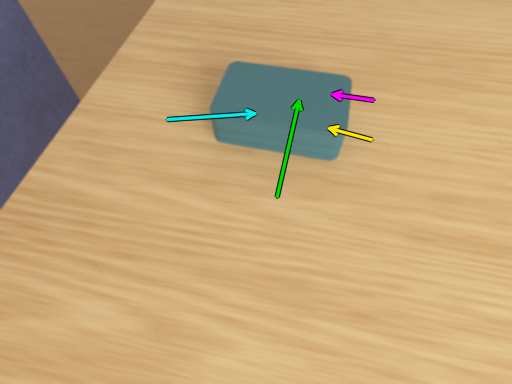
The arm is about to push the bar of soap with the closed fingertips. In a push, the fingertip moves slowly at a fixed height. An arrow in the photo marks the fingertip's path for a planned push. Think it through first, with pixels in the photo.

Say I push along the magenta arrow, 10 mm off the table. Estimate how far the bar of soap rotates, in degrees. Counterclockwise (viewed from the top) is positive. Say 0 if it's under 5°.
Center of mass: (281, 108)
Path: (373, 100) to (333, 94)
Looking along the push, its line passes 26 mm right of the center of mass.
Pushing on the right turns it counterclockwise.
Answer: 7
